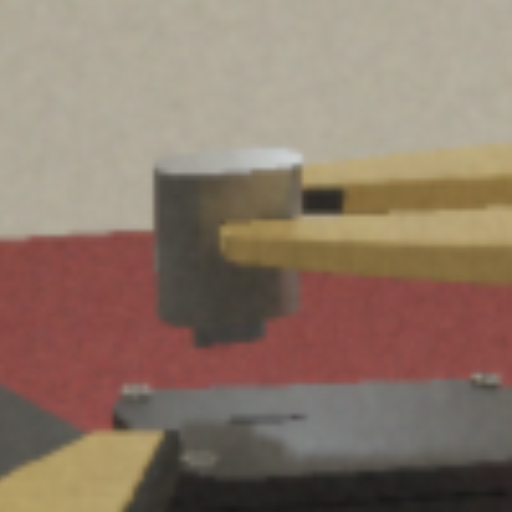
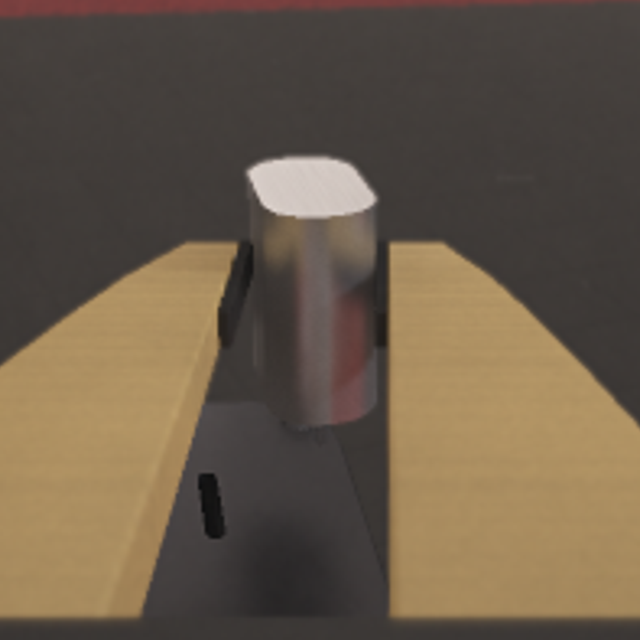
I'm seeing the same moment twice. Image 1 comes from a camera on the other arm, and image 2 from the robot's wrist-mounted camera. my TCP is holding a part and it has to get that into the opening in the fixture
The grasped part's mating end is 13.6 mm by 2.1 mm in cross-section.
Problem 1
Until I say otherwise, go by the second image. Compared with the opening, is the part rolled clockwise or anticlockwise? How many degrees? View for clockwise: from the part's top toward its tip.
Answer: 0 degrees
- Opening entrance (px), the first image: x=267, y=419
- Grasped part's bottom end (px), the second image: x=313, y=421
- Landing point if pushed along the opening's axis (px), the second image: x=306, y=486
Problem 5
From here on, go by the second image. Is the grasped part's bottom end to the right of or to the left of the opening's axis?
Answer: Right
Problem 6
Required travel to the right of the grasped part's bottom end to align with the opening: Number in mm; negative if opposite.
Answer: -12.6
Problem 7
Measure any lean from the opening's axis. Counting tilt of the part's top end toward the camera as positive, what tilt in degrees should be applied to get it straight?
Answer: 5°
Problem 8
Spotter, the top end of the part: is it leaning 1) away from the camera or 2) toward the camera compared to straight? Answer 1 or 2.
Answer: 1
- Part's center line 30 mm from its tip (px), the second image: x=310, y=209
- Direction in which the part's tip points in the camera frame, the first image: [-0.03, 0.95, 0.31]
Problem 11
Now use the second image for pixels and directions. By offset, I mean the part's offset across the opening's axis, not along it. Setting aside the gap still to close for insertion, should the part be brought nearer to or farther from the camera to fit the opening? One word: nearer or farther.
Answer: nearer
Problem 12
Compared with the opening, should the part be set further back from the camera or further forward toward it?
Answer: Further forward
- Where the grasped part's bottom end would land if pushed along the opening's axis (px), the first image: x=226, y=397
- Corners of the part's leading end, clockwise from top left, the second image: x=298, y=401, x=312, y=400, x=329, y=443, x=314, y=445
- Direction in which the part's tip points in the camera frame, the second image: [0.00, 0.97, 0.23]
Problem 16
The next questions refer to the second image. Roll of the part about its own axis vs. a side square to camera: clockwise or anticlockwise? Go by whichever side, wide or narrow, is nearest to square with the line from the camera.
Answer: Anticlockwise
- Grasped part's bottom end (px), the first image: x=229, y=342
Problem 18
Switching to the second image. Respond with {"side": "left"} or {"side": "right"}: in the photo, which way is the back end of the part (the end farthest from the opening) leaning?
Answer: {"side": "left"}
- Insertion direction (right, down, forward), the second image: [-0.11, 0.94, 0.31]
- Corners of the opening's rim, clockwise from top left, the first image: x=226, y=418, x=302, y=415, x=307, y=420, x=231, y=423
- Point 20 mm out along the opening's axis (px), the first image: x=274, y=306
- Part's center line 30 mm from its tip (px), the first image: x=227, y=179
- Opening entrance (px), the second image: x=211, y=504
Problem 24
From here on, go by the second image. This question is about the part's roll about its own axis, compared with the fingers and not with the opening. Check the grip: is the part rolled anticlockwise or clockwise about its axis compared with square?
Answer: Anticlockwise
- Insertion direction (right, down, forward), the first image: [-0.09, 0.98, 0.19]
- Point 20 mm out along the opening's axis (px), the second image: x=221, y=371
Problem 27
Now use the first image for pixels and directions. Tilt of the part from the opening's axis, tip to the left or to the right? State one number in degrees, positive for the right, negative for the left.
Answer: 4
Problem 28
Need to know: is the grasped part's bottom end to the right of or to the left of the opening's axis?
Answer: Left
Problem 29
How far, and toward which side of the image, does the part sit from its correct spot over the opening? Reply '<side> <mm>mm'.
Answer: left 7.4mm
